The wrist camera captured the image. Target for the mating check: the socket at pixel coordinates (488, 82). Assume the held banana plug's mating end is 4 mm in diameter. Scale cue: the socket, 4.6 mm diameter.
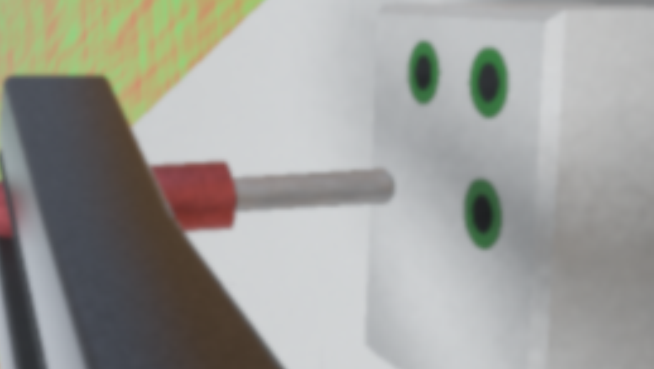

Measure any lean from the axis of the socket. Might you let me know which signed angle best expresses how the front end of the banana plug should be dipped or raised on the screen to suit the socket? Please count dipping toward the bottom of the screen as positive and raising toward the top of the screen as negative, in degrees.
+3°

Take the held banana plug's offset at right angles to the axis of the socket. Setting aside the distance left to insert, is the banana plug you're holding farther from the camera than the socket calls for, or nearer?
Farther

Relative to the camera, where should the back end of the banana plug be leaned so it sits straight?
Toward the camera

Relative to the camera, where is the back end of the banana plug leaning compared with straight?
Away from the camera

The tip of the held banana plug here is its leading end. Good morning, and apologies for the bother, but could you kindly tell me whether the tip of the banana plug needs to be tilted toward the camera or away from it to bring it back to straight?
Away

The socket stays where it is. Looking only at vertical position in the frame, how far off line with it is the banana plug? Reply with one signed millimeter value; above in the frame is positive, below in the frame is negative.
-11.5 mm

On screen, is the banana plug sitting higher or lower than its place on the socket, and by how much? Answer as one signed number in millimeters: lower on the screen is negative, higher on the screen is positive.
-11.5 mm
